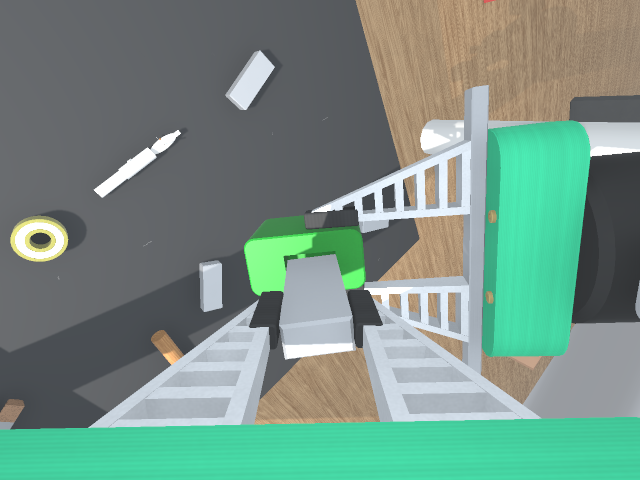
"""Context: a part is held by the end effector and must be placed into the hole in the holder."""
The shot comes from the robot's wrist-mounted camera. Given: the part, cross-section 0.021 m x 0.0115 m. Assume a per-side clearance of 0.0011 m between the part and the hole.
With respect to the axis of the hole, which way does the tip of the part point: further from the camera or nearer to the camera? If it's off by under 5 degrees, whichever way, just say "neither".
neither
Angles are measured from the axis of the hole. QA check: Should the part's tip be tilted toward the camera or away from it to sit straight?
The tip should be tilted 2° toward the camera.
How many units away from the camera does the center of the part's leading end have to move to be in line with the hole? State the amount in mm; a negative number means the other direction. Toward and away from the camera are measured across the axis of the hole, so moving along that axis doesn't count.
0.3
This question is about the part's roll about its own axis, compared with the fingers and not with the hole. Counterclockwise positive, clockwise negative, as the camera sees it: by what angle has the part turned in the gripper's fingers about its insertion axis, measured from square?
6°
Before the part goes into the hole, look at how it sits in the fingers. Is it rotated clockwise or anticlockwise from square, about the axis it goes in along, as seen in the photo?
It's rotated anticlockwise from square.
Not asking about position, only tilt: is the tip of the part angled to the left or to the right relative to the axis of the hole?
Left
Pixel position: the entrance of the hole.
x=311, y=267
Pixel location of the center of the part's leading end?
x=313, y=268
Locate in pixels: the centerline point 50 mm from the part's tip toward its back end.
x=317, y=329
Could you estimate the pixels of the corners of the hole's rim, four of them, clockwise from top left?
x=283, y=255, x=335, y=250, x=338, y=279, x=287, y=283
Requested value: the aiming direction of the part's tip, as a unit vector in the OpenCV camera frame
[-0.05, -0.29, 0.96]
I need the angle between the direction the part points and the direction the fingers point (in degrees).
3 degrees
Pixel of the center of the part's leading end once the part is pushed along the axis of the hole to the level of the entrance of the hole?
x=313, y=267
